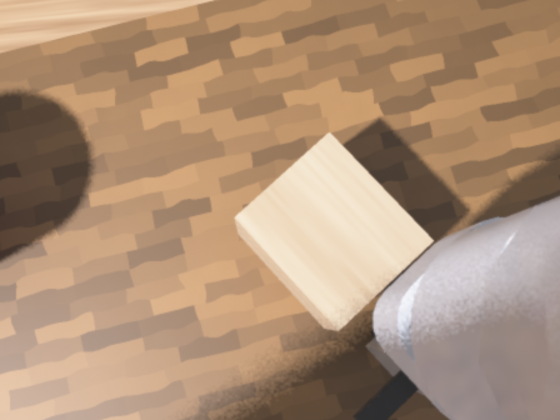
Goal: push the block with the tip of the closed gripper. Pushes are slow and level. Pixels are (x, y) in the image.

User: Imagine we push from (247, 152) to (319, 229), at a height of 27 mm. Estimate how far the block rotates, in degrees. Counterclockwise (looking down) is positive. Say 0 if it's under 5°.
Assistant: 0
